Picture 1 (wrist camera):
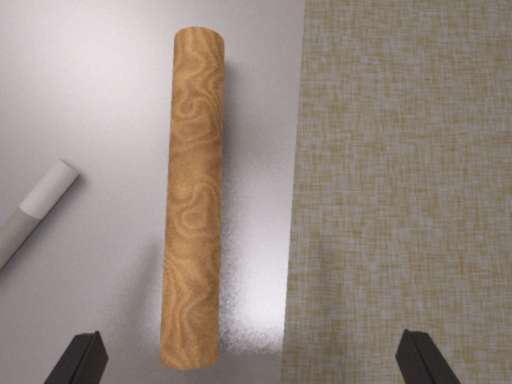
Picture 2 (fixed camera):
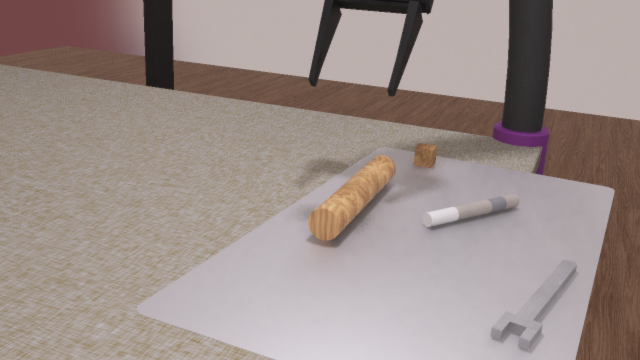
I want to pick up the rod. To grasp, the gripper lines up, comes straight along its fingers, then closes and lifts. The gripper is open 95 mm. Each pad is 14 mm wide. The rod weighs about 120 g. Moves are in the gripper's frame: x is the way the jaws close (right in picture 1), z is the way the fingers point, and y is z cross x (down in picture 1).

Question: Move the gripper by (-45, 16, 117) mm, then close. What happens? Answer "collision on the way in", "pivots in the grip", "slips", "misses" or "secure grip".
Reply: secure grip
